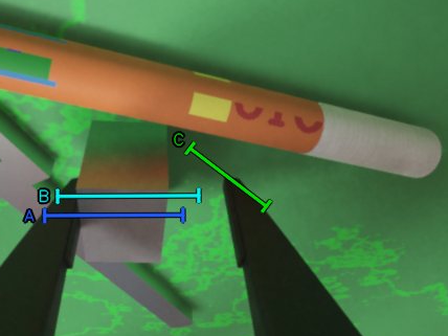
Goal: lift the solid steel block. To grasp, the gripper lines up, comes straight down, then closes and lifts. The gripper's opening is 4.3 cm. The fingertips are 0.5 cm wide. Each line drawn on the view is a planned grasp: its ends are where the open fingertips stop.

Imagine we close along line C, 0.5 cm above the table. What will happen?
A finger hits the solid steel block on the way in.
